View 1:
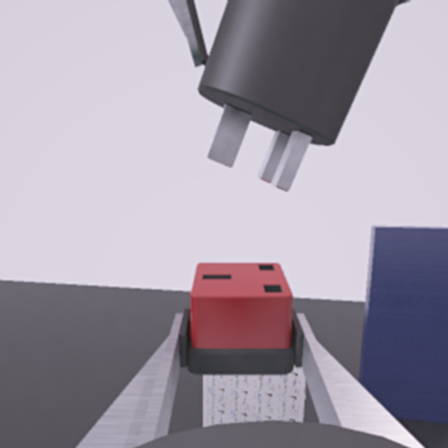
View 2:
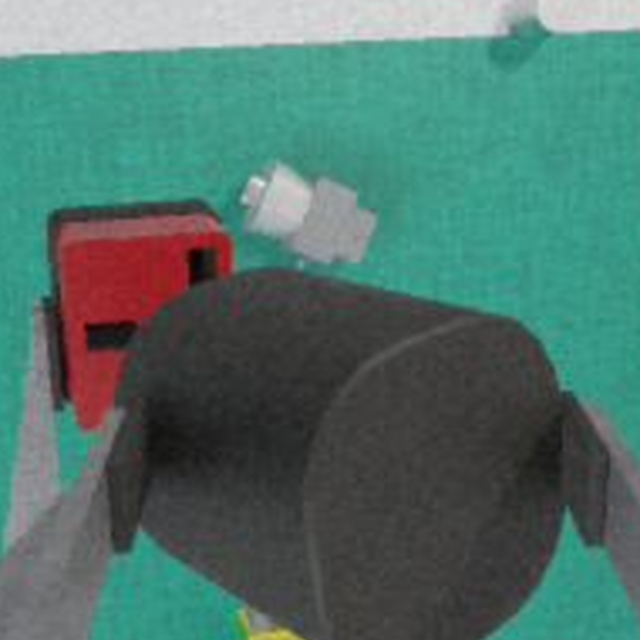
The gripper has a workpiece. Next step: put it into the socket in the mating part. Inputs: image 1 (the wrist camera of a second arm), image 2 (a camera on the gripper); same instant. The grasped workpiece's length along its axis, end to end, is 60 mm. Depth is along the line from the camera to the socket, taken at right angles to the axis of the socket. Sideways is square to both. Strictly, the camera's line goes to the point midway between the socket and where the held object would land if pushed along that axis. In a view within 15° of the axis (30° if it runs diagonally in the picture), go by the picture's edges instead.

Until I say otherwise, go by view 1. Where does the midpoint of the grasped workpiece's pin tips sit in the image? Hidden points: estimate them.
[242, 172]

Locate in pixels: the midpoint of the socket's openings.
[240, 277]

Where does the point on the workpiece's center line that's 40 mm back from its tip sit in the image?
[298, 29]

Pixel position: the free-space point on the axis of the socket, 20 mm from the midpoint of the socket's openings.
[240, 215]

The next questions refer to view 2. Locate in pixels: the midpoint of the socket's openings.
[153, 332]

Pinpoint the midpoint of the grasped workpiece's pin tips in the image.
[185, 391]

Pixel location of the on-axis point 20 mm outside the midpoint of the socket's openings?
[171, 365]

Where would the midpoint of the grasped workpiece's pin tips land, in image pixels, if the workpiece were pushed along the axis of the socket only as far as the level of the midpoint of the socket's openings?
[155, 333]

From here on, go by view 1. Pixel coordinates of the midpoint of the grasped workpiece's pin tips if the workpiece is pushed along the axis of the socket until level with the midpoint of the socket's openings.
[240, 277]

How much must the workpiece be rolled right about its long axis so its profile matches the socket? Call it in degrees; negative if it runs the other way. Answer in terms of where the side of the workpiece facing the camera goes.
-6

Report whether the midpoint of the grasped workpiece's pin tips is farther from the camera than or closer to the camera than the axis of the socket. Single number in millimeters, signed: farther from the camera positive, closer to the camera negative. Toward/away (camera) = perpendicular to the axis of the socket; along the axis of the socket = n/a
-0.3

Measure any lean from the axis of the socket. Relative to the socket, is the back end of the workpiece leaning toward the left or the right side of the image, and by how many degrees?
Toward the right side, 21 degrees

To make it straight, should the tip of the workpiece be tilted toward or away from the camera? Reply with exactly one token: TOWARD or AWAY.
AWAY

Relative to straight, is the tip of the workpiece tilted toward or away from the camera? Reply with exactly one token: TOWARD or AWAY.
TOWARD
